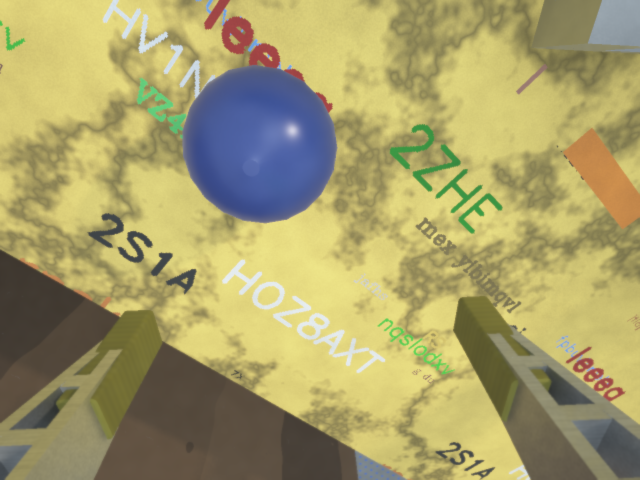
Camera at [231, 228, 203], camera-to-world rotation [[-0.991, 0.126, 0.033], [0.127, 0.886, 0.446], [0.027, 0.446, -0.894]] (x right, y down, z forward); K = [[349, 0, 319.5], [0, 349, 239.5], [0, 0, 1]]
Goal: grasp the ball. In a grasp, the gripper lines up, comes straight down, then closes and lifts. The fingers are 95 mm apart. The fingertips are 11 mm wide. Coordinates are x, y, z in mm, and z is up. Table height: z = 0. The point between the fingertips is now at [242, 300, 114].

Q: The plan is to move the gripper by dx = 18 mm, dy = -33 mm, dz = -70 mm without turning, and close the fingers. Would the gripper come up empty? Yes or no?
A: No

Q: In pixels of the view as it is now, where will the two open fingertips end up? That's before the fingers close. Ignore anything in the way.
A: [155, 172] and [362, 164]

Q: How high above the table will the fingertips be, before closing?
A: 44 mm

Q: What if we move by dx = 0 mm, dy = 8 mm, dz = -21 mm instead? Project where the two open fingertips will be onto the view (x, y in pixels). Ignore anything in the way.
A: [186, 306] and [433, 296]

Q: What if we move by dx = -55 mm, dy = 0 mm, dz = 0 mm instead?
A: [328, 306] and [628, 294]
